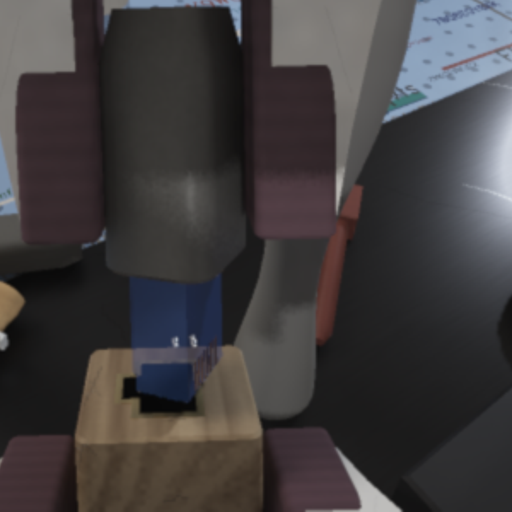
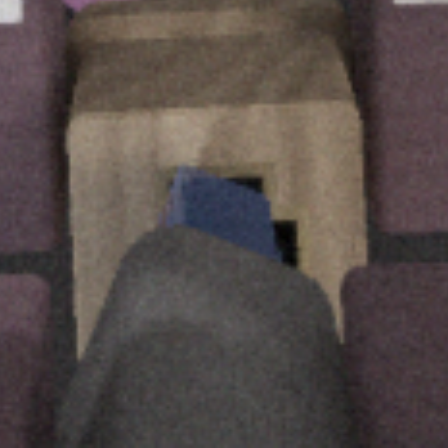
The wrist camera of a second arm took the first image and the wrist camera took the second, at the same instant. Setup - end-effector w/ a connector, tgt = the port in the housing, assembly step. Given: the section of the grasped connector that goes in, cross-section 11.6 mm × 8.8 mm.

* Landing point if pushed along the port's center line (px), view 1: (182,393)
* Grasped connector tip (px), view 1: (181,374)
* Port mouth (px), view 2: (220,259)
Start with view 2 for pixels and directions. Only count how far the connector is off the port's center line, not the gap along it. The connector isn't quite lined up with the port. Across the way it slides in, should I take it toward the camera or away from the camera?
away
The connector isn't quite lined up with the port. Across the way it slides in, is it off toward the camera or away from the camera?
toward
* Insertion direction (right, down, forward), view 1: [0.03, 0.99, 0.13]
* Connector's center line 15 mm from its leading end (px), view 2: (197,368)
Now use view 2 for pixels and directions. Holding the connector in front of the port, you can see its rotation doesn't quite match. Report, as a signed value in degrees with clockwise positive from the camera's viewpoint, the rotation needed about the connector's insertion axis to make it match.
-24.8 degrees
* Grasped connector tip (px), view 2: (194,253)
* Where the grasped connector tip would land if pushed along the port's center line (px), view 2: (194,237)
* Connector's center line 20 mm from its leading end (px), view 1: (177,217)
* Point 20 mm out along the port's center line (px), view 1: (162,233)
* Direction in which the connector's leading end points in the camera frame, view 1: [0.03, 0.99, 0.13]
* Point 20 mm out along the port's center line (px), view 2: (229,417)
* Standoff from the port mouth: 2.5 mm
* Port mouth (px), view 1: (167,386)
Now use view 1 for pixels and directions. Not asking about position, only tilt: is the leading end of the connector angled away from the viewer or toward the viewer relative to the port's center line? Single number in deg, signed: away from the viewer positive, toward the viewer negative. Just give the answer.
0.0
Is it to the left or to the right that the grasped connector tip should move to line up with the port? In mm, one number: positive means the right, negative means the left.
-1.8
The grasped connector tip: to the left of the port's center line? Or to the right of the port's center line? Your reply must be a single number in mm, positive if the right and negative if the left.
1.8
